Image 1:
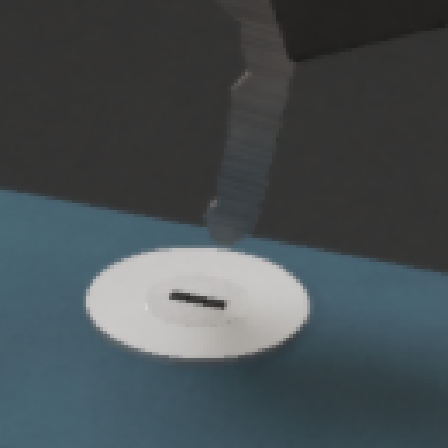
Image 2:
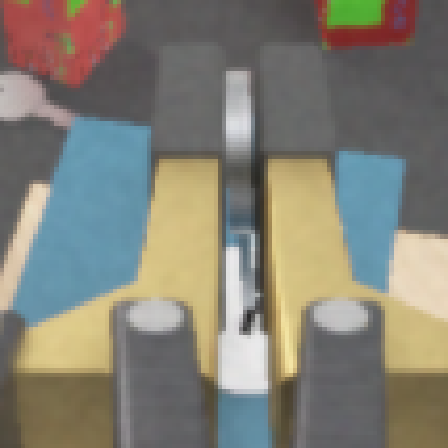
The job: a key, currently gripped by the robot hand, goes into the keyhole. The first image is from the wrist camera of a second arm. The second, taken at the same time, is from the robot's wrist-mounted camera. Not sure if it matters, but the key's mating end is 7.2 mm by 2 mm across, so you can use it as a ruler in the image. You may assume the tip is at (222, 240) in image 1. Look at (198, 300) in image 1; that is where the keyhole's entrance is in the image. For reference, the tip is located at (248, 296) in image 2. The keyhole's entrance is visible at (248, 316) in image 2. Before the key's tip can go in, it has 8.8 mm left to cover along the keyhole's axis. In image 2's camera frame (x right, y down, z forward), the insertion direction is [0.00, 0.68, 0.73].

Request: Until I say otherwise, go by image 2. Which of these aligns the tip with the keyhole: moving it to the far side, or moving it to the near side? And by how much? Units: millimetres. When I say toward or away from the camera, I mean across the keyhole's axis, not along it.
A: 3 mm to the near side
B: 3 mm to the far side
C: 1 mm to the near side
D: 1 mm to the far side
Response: B
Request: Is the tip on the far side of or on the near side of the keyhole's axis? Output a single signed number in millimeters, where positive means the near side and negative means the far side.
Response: 3
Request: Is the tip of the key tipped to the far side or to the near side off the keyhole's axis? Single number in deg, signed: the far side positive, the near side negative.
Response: 10
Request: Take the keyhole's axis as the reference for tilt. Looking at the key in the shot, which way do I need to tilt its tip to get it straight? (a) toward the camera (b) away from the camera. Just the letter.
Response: a
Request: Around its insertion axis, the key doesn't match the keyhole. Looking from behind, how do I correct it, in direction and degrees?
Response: Clockwise by 10°
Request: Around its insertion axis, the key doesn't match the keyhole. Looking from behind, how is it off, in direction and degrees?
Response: Counter-clockwise by 10°
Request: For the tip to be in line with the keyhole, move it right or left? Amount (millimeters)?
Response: 0 mm
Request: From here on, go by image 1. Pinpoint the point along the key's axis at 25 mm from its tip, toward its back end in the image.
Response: (264, 54)
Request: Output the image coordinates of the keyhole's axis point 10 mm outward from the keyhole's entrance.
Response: (199, 228)
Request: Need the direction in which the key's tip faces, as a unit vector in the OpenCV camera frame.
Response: [-0.21, 0.75, 0.63]
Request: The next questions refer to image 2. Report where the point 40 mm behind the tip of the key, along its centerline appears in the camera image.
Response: (240, 145)
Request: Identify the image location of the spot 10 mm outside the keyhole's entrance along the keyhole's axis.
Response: (249, 276)
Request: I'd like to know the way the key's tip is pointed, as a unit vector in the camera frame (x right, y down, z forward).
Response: [0.04, 0.55, 0.84]
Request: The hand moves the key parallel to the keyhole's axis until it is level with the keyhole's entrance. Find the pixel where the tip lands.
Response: (247, 331)
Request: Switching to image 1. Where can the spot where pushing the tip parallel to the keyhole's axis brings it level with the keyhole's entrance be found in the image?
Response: (220, 303)
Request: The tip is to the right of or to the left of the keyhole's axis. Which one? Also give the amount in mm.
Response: Right, 3 mm
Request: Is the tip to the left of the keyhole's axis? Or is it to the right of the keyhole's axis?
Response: Right
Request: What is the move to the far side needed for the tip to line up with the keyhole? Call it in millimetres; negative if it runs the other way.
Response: 1
